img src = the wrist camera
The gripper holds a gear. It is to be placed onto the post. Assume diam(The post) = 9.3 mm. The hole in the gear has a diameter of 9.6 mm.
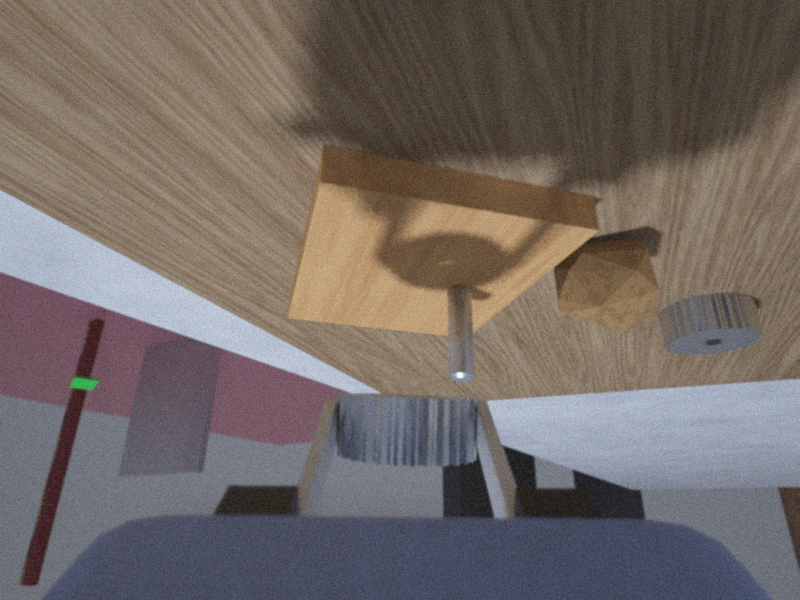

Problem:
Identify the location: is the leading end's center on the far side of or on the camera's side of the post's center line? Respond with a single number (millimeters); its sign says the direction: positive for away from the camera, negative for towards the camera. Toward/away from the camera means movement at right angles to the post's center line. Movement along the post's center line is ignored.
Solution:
-34
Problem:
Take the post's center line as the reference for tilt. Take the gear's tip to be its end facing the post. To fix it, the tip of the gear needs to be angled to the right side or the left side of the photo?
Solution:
It needs to be angled to the left side.
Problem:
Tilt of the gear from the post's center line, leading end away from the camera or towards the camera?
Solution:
towards
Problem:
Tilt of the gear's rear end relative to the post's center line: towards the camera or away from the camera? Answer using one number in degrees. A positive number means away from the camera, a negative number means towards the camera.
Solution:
+14
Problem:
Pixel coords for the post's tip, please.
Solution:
(462, 379)
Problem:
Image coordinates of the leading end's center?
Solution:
(407, 396)
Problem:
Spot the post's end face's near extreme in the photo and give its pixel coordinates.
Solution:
(462, 377)
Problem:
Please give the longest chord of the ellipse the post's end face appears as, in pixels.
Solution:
19
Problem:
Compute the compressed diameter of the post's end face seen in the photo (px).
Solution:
5
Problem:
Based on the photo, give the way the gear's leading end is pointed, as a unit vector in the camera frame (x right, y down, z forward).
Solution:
[0.04, -0.99, 0.15]
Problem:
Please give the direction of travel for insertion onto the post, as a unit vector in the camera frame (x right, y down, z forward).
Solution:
[0.02, -0.92, 0.40]
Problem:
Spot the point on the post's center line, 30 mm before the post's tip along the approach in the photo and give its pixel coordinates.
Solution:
(465, 467)
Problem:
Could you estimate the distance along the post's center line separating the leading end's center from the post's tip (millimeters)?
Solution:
14
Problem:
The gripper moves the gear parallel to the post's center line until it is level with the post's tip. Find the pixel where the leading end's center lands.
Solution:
(407, 351)
